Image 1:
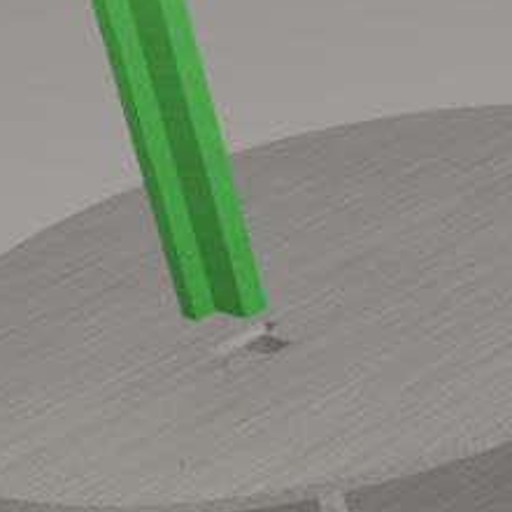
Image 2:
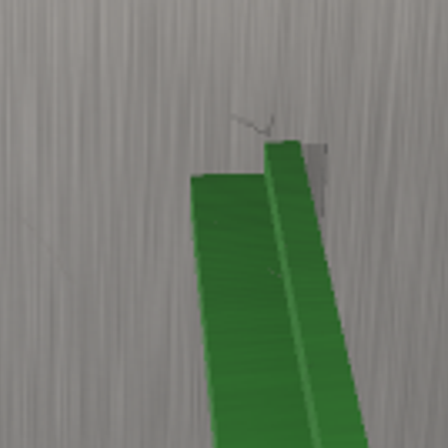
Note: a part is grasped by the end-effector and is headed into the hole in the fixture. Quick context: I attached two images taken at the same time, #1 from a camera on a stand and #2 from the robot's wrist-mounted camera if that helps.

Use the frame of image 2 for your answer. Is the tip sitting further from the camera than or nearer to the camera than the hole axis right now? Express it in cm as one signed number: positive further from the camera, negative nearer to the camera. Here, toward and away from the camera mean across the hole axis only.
-0.4
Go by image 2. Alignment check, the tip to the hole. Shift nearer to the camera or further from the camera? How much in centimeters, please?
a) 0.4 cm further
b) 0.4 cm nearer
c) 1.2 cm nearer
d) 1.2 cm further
a
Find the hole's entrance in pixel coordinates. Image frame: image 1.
(257, 342)
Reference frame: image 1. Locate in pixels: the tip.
(234, 307)
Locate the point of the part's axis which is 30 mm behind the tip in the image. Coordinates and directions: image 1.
(164, 56)
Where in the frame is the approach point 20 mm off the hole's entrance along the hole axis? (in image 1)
(214, 184)
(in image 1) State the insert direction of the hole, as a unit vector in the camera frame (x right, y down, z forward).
[0.23, 0.90, 0.38]
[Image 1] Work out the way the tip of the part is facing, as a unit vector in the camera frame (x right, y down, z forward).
[0.23, 0.90, 0.38]
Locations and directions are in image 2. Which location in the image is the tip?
(244, 191)
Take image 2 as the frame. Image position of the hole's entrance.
(271, 192)
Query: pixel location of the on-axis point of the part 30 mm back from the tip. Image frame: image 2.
(277, 405)
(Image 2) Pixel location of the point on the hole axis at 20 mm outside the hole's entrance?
(294, 317)
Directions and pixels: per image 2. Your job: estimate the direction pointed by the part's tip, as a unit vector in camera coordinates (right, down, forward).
[-0.13, -0.35, 0.93]
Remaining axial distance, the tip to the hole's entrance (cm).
0.7 cm
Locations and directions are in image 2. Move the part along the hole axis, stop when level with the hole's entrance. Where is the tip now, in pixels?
(238, 153)
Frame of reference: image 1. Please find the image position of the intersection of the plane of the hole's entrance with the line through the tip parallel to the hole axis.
(248, 359)
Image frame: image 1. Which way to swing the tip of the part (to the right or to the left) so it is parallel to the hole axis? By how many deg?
0.0 deg
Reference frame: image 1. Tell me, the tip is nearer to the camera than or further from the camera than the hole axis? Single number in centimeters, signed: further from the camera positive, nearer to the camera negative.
-0.4
